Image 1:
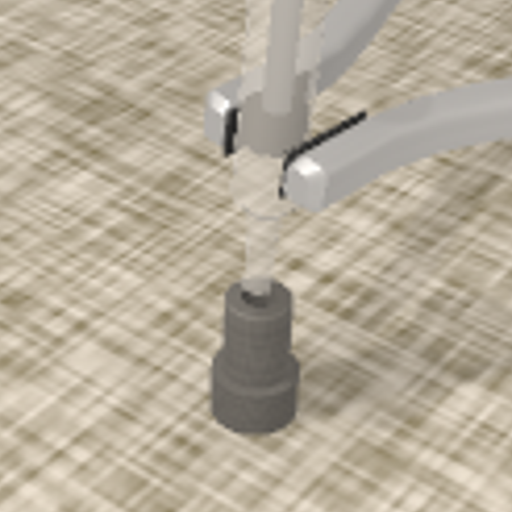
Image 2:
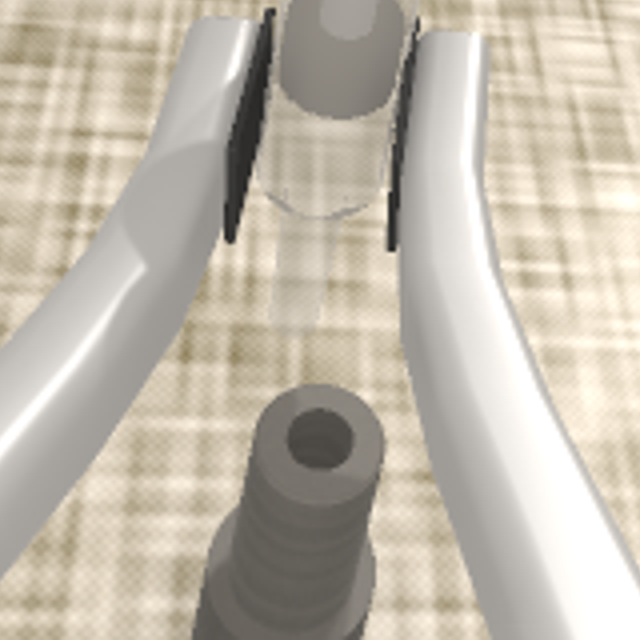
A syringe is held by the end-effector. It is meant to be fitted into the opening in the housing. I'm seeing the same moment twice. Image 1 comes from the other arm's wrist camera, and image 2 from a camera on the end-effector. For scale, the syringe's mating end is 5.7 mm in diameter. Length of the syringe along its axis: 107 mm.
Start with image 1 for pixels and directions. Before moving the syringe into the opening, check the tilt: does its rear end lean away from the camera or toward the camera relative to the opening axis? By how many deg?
Away, 1°
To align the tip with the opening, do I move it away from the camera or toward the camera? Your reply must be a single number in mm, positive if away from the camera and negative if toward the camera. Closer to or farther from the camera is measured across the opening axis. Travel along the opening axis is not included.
7.3
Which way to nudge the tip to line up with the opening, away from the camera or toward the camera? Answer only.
Away
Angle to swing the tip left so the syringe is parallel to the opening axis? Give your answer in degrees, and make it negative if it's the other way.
-3
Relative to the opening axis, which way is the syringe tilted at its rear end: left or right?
Right
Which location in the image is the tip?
(257, 286)
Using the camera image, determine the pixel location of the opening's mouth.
(259, 296)
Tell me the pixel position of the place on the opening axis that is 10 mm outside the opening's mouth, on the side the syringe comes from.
(261, 251)
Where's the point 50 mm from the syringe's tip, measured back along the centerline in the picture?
(285, 24)
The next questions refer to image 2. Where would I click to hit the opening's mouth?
(320, 439)
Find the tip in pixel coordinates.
(293, 317)
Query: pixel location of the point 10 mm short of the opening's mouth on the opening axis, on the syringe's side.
(338, 358)
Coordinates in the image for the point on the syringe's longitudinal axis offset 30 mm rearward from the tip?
(337, 69)
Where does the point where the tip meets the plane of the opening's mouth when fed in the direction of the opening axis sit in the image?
(280, 379)
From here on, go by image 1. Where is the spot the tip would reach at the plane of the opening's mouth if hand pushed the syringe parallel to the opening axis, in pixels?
(255, 322)
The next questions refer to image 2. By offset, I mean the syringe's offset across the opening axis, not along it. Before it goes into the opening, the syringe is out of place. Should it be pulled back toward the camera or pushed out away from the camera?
Pulled back
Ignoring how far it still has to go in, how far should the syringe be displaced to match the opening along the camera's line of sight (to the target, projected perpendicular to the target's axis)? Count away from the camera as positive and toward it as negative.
-5.4 mm
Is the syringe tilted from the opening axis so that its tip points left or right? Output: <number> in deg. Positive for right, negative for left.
1
